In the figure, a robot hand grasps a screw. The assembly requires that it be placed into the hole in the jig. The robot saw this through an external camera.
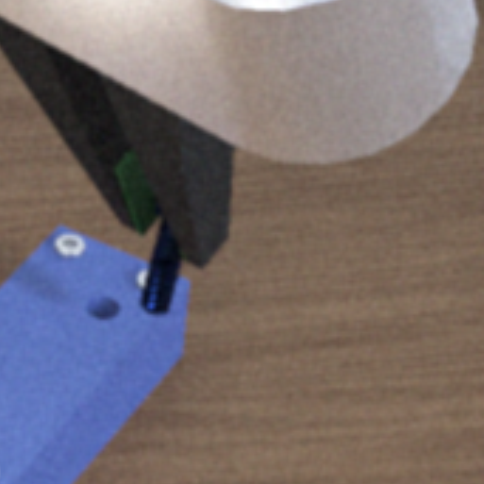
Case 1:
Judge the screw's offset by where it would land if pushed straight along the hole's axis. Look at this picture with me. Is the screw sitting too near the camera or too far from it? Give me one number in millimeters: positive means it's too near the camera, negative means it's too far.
+12.6 mm

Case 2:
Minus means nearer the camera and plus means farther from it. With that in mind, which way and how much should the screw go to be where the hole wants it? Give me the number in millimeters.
+12.6 mm

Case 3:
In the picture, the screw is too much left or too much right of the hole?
Too much right

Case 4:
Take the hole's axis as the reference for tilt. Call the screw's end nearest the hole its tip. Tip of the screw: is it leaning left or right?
Left.

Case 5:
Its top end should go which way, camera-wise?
Toward the camera.

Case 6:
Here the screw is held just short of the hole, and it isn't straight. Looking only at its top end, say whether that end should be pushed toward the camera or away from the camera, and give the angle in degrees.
Toward the camera, 7.3°
